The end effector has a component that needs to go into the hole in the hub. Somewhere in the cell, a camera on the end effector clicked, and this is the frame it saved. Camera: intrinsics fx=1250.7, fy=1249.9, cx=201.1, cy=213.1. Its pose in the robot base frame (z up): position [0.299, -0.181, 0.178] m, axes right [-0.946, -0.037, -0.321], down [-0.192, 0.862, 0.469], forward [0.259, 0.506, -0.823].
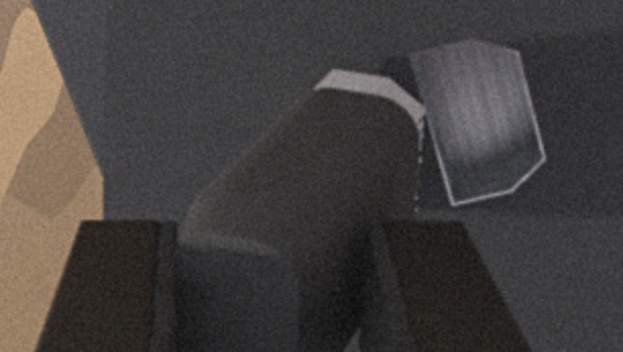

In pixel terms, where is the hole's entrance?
x=480, y=119
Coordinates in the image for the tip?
x=375, y=152
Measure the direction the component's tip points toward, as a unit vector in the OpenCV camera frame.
[0.43, -0.42, 0.80]
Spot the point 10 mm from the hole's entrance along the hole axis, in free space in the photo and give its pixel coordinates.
x=483, y=151
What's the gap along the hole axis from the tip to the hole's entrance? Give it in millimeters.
4.1 mm
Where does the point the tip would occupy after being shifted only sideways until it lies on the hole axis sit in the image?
x=482, y=132
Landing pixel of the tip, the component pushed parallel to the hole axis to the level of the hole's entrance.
x=376, y=139
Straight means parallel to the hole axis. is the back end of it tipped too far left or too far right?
left
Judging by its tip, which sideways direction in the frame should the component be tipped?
Left
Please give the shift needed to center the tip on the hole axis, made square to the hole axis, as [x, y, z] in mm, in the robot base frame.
[-12.2, -4.1, -2.2]
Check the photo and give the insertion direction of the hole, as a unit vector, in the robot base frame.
[0.16, 0.07, -0.99]
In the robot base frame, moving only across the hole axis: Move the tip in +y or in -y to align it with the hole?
-y
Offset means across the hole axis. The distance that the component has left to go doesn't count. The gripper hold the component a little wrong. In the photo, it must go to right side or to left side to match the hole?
Right side
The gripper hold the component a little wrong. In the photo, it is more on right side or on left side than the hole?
Left side
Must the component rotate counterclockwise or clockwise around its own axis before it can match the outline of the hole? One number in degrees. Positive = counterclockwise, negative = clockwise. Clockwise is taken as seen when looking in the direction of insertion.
19.4
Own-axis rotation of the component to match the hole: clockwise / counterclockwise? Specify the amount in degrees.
counterclockwise, 19.4°
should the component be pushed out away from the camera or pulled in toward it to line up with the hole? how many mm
pulled in toward the camera, 2.6 mm
